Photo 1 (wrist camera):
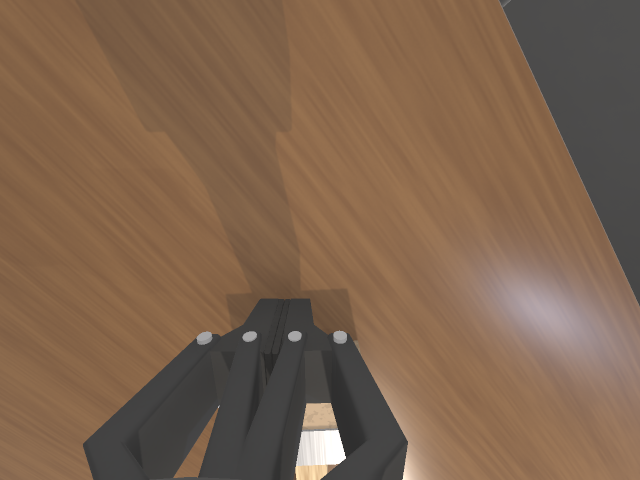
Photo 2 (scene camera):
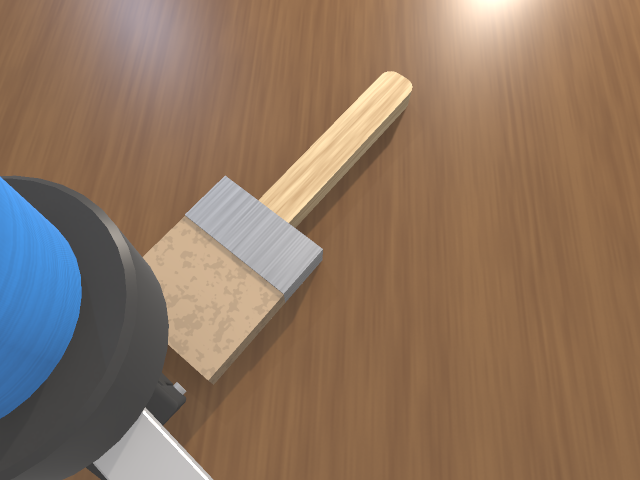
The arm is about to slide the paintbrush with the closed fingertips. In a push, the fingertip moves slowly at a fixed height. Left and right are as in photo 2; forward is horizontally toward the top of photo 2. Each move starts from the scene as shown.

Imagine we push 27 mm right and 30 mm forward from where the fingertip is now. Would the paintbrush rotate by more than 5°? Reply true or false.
false

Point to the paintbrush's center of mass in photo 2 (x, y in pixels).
(265, 226)

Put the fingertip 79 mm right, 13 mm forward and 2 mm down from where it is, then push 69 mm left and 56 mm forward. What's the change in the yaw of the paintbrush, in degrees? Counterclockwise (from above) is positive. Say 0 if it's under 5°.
-38

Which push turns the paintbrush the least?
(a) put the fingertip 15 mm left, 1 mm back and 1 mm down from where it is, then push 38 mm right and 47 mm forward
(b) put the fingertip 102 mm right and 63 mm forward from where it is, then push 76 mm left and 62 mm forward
(a)
